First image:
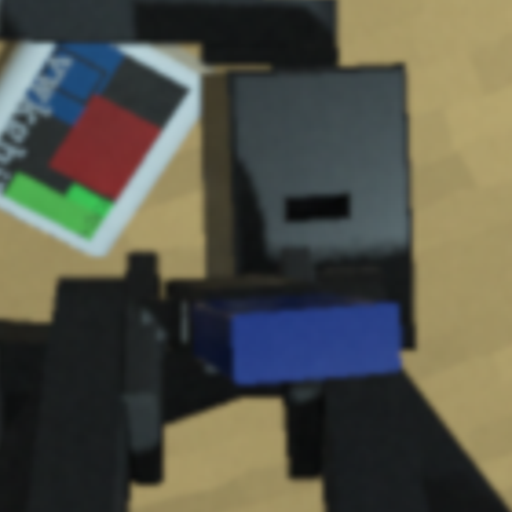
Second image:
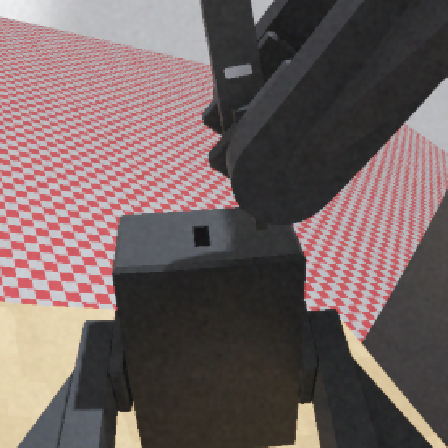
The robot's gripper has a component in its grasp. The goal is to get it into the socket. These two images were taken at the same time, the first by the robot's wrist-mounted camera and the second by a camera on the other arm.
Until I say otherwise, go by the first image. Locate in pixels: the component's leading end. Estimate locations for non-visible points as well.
(198, 305)
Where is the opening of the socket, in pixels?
(317, 208)
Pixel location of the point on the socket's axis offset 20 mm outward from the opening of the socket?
(358, 232)
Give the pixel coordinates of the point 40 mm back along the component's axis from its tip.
(303, 339)
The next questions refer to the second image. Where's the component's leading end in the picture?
(259, 221)
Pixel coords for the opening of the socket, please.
(201, 235)
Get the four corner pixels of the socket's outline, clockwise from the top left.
(193, 226), (207, 225), (210, 245), (194, 246)
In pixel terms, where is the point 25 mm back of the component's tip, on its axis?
(226, 18)
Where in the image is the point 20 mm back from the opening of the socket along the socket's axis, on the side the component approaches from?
(193, 104)
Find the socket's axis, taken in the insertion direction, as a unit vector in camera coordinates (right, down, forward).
[0.05, 0.95, 0.31]
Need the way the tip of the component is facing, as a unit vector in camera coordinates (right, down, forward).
[0.17, 0.96, 0.23]
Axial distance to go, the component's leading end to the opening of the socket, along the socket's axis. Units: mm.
8 mm
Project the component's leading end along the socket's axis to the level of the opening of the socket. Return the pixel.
(259, 275)
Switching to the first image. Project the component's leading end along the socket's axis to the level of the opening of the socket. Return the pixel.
(192, 290)
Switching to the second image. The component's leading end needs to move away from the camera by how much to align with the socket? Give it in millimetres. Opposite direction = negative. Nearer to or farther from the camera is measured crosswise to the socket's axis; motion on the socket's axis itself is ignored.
11
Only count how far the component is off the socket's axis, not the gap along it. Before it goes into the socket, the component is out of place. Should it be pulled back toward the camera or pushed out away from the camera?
Pushed out
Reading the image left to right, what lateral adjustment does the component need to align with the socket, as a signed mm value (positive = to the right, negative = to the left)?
-8 mm
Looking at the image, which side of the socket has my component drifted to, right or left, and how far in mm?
Right, 8 mm
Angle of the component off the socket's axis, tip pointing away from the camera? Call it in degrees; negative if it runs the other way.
-4
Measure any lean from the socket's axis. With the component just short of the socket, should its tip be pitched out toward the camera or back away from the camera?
Back away from the camera
